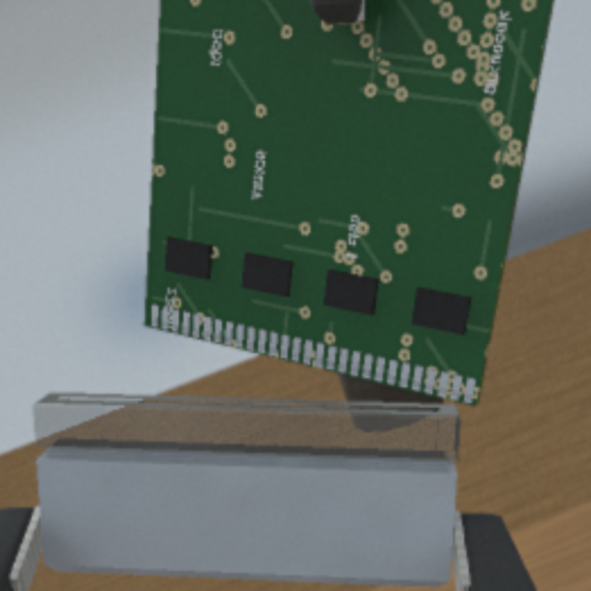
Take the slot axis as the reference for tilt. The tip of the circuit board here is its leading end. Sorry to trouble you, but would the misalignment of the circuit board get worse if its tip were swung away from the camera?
Yes
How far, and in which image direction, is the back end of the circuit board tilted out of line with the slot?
5.3° to the right
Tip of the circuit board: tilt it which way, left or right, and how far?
5.3° to the right
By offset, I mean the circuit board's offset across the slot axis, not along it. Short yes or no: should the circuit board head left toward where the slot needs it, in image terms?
Yes
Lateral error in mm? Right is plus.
8.2 mm
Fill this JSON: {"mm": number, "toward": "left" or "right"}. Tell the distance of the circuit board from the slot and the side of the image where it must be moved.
{"mm": 8.2, "toward": "left"}
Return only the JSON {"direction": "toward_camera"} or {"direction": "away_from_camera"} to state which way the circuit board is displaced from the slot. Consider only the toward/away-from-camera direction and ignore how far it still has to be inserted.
{"direction": "away_from_camera"}
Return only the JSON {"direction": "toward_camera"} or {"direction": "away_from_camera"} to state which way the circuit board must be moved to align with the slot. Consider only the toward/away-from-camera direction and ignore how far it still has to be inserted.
{"direction": "toward_camera"}
